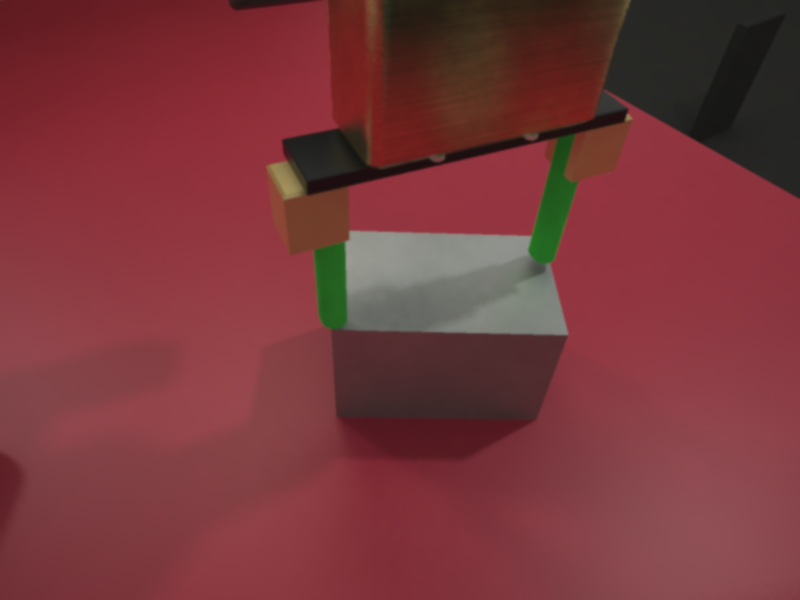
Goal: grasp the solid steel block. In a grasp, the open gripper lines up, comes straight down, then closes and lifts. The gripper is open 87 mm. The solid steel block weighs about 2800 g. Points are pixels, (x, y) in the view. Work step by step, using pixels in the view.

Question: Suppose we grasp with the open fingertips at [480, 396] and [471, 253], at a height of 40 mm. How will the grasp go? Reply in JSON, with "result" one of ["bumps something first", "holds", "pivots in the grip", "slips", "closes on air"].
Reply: Way in: clear.
The fingers overlap it by 23 mm from their tips.
Width at the pads: 60 mm
Once gripped, the pads press on it head-on.
Weight: about 2800 g
Center of mass: [439, 326], 16 mm horizontally from the middle of where it's gripped
That's more twist than the pads can resist.
Answer: {"result": "pivots in the grip"}
